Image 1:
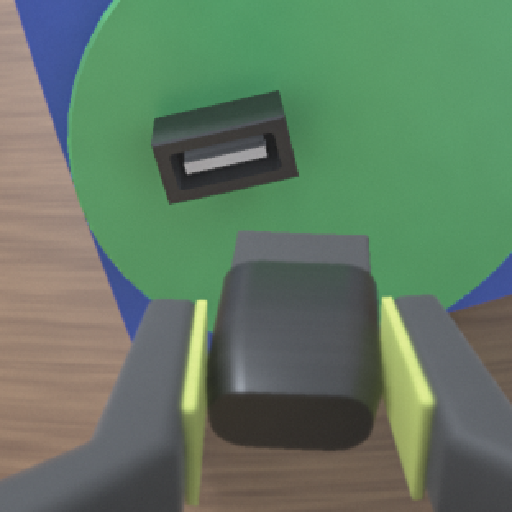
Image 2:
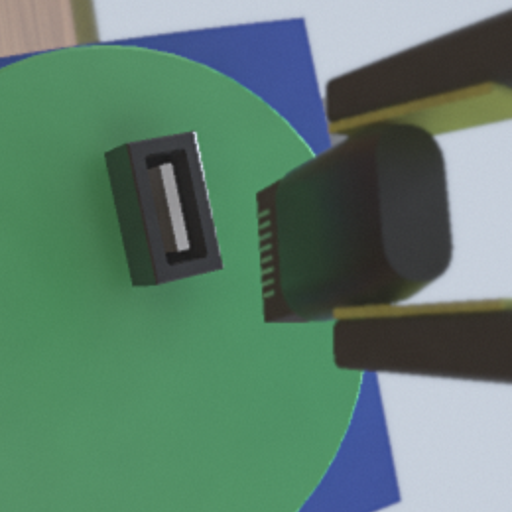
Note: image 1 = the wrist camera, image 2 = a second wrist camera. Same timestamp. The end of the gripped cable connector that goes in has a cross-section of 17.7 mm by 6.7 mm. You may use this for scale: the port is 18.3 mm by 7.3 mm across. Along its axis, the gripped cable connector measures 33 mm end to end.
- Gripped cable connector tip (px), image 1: (302,252)
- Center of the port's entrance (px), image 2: (176,206)
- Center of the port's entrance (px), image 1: (225,162)

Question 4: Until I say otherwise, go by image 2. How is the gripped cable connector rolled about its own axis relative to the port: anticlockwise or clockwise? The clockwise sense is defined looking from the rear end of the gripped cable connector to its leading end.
Clockwise
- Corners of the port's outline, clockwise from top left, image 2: (144,155), (185,147), (208,257), (167,266)
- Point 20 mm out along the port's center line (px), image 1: (229,220)
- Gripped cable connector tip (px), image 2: (281,257)

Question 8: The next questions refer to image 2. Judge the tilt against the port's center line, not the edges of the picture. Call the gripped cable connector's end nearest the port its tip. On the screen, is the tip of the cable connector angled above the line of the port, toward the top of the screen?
No

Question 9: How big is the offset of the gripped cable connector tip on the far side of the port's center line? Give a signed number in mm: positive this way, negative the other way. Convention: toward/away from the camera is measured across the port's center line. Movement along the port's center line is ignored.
0.2
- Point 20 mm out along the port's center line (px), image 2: (229,194)
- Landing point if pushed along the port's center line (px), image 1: (282,151)

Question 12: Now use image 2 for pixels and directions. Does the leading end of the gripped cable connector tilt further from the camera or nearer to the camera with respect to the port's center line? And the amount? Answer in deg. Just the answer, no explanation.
Further, 1°
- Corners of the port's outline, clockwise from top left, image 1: (168,155), (273,131), (282,168), (179,191)

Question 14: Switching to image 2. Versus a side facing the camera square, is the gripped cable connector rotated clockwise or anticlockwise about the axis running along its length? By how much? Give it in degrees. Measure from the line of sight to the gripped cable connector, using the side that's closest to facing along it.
Clockwise, 22°
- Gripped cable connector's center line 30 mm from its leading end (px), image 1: (292,405)
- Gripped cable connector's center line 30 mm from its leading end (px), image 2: (401,207)
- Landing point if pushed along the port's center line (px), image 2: (187,266)

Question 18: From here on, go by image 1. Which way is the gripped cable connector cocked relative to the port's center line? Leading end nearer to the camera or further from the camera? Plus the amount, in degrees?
Nearer, 1°

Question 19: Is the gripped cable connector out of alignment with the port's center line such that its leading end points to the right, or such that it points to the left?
Right

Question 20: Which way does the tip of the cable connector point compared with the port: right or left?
Right
